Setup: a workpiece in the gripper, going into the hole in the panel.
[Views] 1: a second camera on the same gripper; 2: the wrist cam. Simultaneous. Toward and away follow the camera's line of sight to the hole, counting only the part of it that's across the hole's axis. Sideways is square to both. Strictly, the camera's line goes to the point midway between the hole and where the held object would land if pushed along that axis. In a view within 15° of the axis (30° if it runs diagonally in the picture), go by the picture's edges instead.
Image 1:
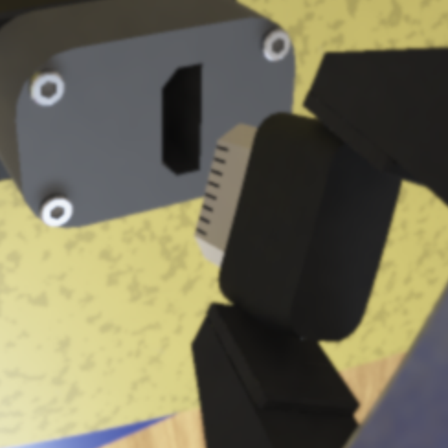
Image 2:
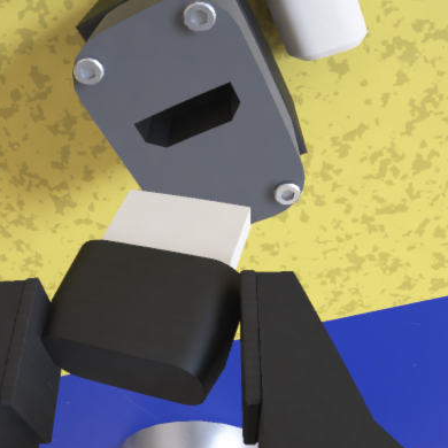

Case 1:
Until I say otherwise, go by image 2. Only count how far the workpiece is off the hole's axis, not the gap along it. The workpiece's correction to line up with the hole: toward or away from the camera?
Toward
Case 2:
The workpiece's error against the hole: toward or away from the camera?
Away
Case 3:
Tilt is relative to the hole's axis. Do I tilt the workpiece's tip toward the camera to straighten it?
No.
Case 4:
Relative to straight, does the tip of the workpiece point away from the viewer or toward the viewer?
toward
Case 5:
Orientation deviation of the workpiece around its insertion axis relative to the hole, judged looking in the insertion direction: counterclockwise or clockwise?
clockwise
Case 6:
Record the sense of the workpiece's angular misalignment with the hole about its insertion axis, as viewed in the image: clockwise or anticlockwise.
clockwise
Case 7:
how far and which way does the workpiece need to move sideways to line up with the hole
1.7 mm left
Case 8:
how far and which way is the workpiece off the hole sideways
1.7 mm right
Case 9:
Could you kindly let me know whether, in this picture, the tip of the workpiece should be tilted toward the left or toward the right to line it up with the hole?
The tip should be tilted toward the left.
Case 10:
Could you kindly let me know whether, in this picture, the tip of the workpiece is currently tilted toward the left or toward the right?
The tip is tilted toward the right.
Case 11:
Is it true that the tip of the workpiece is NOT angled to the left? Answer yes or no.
yes
